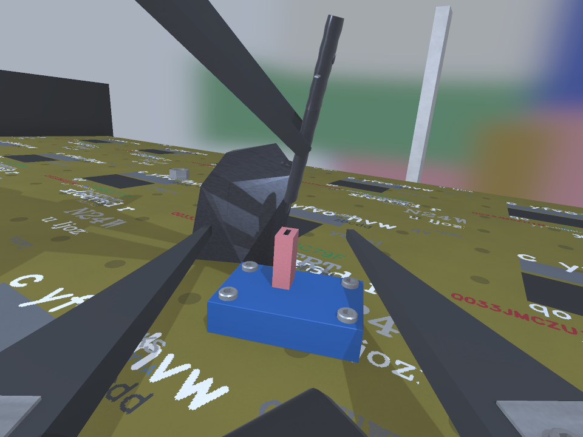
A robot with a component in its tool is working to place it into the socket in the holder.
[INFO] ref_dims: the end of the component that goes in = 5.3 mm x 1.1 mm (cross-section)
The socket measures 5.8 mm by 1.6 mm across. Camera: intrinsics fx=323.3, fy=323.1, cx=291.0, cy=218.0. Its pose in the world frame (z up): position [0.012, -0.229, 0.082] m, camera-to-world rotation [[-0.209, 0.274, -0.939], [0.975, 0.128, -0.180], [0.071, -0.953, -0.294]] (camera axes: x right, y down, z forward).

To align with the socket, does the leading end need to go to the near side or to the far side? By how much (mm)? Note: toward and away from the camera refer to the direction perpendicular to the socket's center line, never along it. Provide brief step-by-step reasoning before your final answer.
Leading end at (287, 211), socket at (287, 232)
Gap along the axis ≈ 7.1 mm
Pushed straight in, it lands at (286, 228)
Its miss has a component of 3.5 px to the far side
Scale that way ≈ 0.85 px/mm
Offset = 3.5 / 0.85 = 4.1 mm
So: Near side, 4.1 mm

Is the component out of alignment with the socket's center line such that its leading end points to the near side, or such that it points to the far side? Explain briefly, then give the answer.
If it were straight, the component would be seen about 74° from end-on
It's seen about 58° from end-on
Its rear end leans 74 - 58 = 16° to the near side, so its leading end points to the far side
So: Far side

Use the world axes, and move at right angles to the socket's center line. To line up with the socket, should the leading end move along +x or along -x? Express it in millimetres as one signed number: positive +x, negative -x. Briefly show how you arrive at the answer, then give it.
Move right ≈ 0.6 mm, along [-0.20, 0.98, 0.00]
Move to the far side ≈ -4.1 mm, along [-0.98, -0.20, 0.00]
x: 0.6 × -0.2 + -4.1 × -0.98 = 3.9 mm
So: 3.9

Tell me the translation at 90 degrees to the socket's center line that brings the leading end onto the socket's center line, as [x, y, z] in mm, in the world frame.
[3.9, 1.4, 0.0]

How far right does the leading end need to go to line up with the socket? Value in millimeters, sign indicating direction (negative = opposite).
0.6

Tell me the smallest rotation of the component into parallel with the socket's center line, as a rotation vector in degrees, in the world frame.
[12, -14, 0]

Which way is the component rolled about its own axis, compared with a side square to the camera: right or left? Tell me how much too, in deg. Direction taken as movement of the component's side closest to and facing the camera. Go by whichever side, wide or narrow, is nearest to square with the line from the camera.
Can't tell exactly from this view: somewhere between 33 degrees left and 1 degree right. I'd look again from closer, or from another side.

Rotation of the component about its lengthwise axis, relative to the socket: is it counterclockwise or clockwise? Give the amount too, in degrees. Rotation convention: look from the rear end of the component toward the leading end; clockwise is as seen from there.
Hard to tell from this view: probably between 27 degrees clockwise and 7 degrees counterclockwise. A closer look or another angle would help.

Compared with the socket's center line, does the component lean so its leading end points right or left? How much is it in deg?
Left, 9 degrees

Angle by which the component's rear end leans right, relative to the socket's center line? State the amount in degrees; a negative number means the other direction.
9

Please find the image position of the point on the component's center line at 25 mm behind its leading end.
(302, 151)

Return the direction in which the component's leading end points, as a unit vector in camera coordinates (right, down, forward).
[-0.21, 0.81, 0.54]

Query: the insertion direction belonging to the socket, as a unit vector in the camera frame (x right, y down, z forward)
[-0.07, 0.95, 0.29]

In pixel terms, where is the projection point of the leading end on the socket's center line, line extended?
(288, 214)
